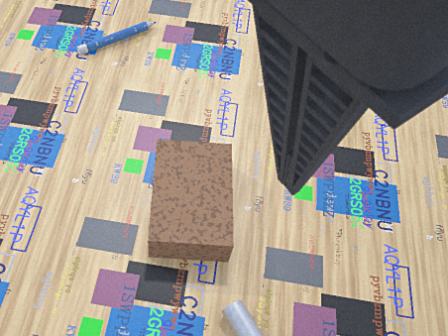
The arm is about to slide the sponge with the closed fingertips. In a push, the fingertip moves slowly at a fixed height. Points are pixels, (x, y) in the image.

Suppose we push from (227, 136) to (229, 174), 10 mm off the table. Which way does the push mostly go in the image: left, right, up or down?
down

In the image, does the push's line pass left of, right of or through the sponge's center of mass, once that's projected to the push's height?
Right of it

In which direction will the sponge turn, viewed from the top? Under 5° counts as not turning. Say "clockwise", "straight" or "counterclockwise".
clockwise
